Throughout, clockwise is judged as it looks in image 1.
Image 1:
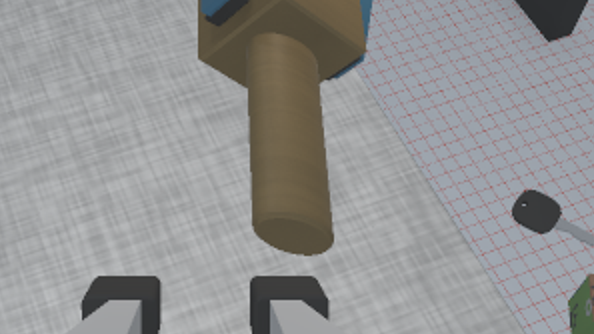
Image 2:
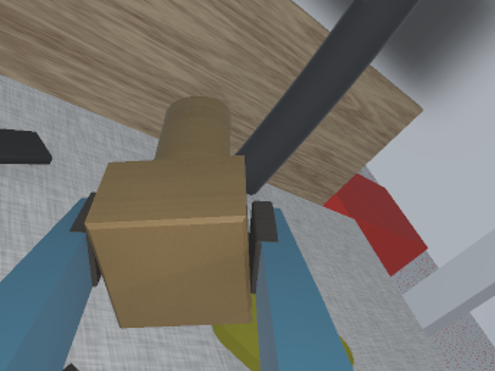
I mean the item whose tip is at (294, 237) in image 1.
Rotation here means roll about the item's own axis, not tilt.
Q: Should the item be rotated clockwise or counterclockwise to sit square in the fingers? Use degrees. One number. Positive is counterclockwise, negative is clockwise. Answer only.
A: 7
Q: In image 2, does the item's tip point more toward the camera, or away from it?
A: away
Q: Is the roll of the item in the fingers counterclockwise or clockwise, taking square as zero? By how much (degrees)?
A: clockwise, 7 deg
